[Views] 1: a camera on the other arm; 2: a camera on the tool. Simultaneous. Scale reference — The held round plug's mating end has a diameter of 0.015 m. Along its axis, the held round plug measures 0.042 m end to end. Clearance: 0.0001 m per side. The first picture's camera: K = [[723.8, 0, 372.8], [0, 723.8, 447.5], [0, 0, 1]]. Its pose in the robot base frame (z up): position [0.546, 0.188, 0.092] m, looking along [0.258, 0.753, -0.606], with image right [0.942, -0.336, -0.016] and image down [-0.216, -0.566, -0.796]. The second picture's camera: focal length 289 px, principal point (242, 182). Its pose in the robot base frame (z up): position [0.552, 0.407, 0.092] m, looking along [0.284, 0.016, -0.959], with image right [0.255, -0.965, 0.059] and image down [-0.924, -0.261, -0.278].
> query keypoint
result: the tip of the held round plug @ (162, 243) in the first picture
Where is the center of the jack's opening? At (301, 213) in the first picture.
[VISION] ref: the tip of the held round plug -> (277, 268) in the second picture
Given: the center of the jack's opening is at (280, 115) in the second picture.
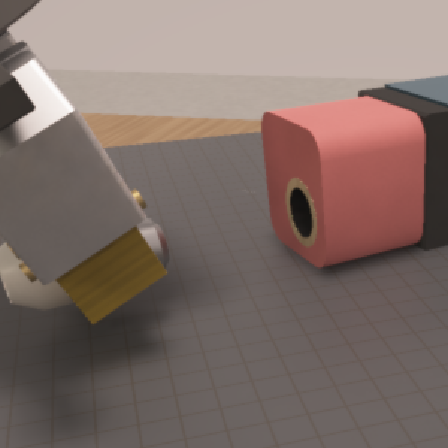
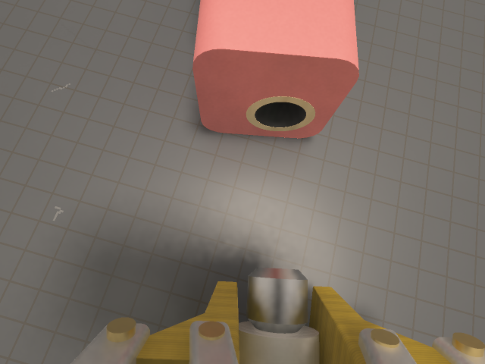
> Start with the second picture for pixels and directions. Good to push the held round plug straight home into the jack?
Yes. It's lined up and straight, so guide it straight in.
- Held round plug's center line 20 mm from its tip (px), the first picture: (90, 259)
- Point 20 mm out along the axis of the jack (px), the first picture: (240, 226)
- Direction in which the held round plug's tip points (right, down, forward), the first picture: [0.86, -0.33, 0.40]
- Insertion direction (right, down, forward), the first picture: [0.85, -0.33, 0.41]
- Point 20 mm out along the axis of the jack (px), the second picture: (279, 179)
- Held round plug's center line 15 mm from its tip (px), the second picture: (276, 333)
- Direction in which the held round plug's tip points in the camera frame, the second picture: [0.06, -0.96, 0.28]
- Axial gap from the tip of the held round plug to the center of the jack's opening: 43.7 mm
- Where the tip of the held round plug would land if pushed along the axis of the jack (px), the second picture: (280, 115)
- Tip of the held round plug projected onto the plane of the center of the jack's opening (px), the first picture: (301, 213)
